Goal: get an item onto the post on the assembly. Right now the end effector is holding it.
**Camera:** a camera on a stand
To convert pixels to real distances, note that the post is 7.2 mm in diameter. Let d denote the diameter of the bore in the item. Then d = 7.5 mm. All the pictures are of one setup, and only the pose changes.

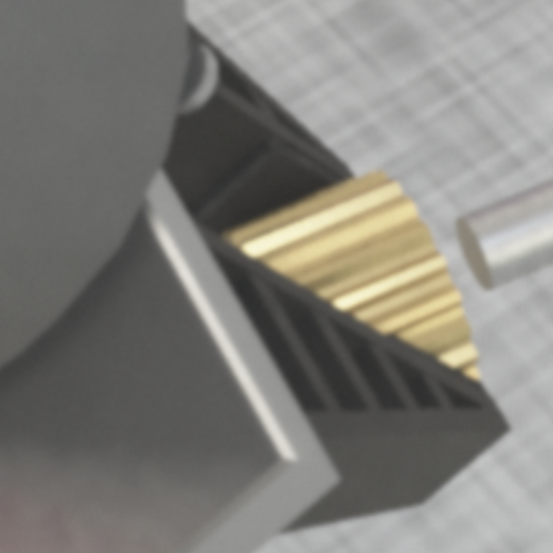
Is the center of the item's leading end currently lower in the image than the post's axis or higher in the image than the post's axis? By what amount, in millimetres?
0.8 mm lower

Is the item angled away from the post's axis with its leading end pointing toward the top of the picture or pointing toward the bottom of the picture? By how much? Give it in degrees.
1° up

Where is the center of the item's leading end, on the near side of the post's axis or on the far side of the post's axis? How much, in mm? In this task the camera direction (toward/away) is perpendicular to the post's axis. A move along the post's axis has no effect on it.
4.1 mm to the far side

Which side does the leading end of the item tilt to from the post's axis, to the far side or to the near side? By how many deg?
0°
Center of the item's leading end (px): (424, 284)
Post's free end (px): (473, 254)

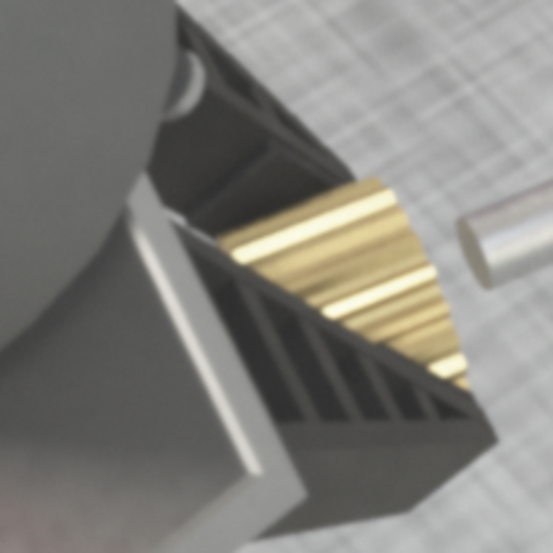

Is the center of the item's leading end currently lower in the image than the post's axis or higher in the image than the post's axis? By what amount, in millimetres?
1.2 mm lower

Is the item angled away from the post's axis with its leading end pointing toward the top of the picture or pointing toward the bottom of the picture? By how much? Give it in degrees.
1° down

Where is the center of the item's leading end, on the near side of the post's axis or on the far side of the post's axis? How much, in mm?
3.2 mm to the far side

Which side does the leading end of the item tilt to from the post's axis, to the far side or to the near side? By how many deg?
3° to the near side
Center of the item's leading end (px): (418, 291)
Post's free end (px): (473, 254)

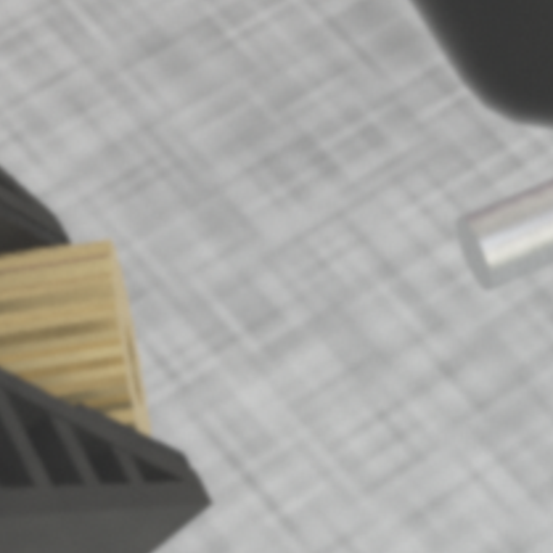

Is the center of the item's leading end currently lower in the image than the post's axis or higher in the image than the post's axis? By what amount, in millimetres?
2.5 mm higher

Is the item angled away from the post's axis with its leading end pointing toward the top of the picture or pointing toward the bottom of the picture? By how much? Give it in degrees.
14° down

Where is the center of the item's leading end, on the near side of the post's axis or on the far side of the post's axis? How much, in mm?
3.3 mm to the far side

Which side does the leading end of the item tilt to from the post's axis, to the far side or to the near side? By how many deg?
11° to the near side
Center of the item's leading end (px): (133, 364)
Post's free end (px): (473, 254)

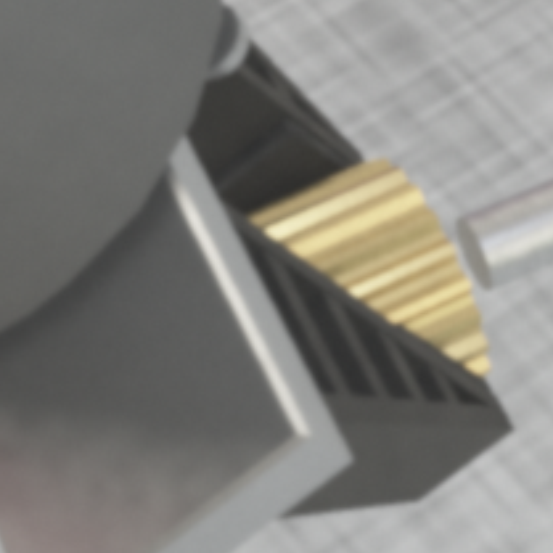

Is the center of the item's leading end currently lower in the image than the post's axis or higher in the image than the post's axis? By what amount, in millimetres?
0.0 mm

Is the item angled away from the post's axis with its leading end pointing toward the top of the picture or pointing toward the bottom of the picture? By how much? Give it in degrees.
2° up

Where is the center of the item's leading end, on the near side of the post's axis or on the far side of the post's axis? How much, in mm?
0.0 mm

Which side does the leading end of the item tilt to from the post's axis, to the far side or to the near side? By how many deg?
1° to the far side
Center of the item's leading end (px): (428, 273)
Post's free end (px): (473, 254)

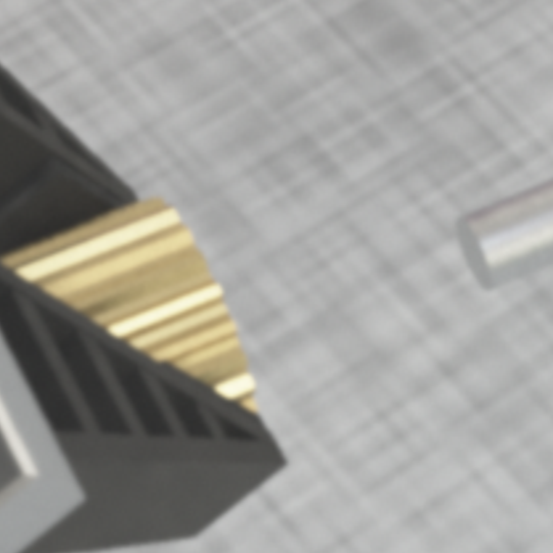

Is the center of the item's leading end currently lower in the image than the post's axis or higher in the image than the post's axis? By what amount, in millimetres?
4.3 mm higher

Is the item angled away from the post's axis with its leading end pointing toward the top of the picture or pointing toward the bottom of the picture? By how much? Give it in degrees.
0°

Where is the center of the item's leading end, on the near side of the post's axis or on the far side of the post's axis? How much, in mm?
5.3 mm to the far side

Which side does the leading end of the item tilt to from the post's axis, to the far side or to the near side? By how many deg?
2° to the far side
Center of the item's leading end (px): (203, 313)
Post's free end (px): (473, 254)
